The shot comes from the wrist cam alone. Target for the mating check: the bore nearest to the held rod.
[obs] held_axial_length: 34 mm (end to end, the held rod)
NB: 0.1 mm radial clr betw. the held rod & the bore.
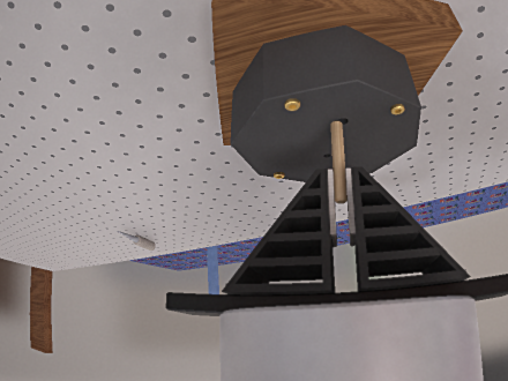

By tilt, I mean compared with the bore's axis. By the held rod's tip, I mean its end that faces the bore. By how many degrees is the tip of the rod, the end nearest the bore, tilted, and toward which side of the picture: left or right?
4.0° to the right
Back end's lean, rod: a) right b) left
b
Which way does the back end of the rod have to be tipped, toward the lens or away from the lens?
Away from the lens
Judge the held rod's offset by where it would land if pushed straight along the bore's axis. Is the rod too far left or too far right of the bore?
left
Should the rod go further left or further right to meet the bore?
right
